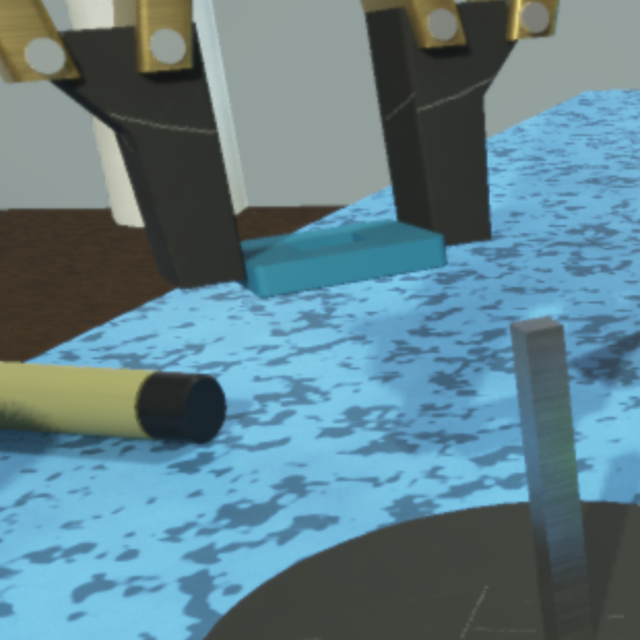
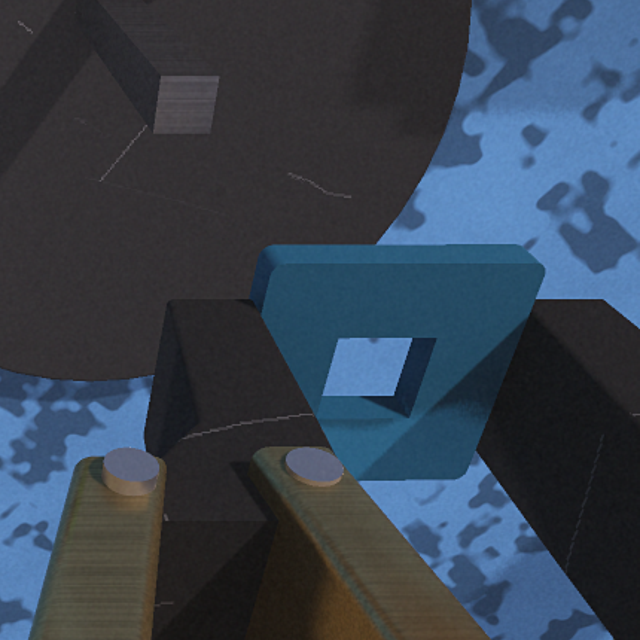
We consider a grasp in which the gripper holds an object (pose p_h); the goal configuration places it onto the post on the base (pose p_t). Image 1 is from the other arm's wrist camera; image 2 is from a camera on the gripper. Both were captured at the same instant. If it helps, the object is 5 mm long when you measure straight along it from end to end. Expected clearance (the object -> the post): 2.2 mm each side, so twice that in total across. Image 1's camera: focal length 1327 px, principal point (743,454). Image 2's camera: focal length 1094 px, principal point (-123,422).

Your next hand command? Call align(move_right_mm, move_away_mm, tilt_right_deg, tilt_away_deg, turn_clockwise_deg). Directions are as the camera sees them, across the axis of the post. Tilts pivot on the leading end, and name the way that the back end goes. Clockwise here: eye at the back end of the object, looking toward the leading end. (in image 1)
align(29.4, -18.7, 1, -3, 0)

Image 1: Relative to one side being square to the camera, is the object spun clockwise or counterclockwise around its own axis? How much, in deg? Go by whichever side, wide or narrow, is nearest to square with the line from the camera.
14 degrees counterclockwise
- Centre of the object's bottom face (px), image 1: (332,270)
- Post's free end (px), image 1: (536,323)
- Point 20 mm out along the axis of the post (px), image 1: (522,191)
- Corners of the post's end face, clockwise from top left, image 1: (509,323), (546,315), (563,324), (525,332)
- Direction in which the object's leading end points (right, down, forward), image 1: [0.08, 0.94, 0.33]
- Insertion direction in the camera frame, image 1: [0.04, 0.93, 0.37]
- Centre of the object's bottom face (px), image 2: (359,357)
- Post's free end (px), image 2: (185,104)
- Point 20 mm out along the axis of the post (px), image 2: (238,167)
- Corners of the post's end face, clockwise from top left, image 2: (160,75), (219,75), (210,133), (153,133)
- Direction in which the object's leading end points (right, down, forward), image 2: [-0.01, -0.58, 0.81]
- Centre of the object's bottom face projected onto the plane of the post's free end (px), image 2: (338,329)
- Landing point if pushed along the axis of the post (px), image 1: (339,312)
